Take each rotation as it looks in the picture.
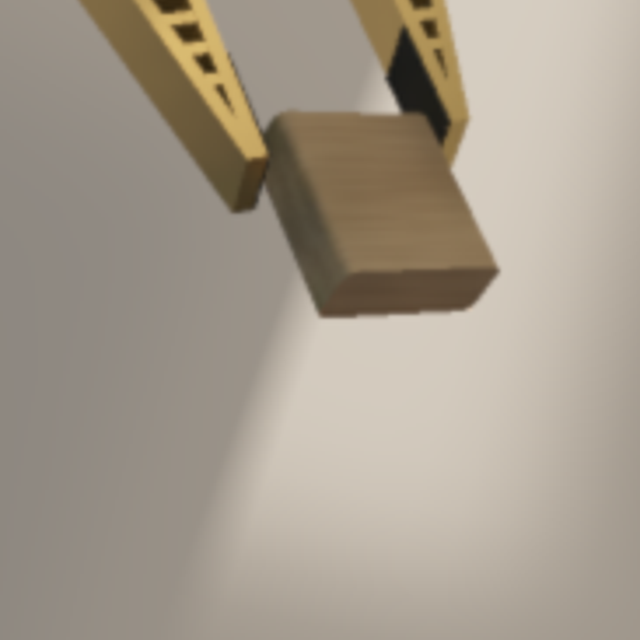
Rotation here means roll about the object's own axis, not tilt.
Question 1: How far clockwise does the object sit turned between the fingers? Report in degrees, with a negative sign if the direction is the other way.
17
